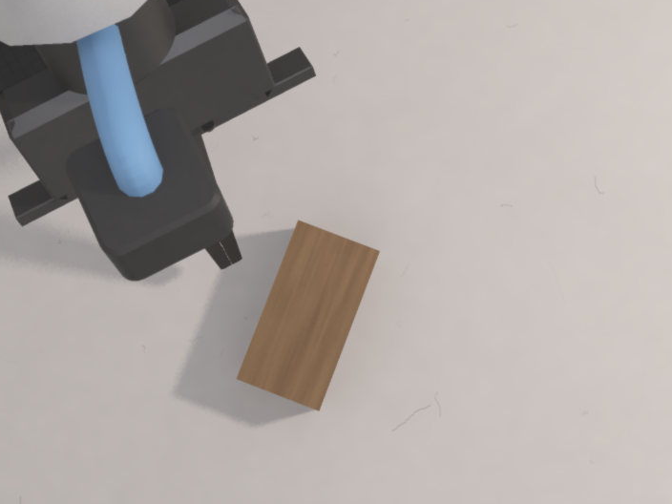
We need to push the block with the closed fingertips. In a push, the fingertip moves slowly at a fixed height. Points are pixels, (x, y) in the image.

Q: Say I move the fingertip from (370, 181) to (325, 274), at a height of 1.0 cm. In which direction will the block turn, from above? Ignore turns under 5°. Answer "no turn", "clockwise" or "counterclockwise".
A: no turn
